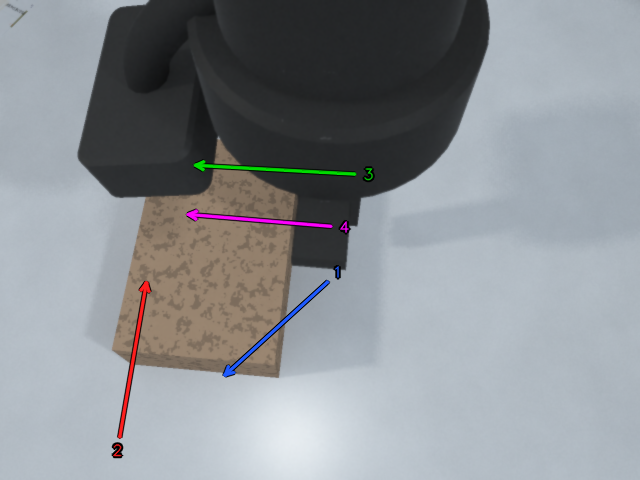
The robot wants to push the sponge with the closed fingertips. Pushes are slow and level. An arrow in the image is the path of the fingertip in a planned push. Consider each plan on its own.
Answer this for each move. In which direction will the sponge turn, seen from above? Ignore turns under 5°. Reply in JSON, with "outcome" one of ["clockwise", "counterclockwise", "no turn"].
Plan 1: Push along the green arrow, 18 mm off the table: {"outcome": "counterclockwise"}
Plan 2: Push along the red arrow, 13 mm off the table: {"outcome": "clockwise"}
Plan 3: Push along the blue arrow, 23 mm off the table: {"outcome": "clockwise"}
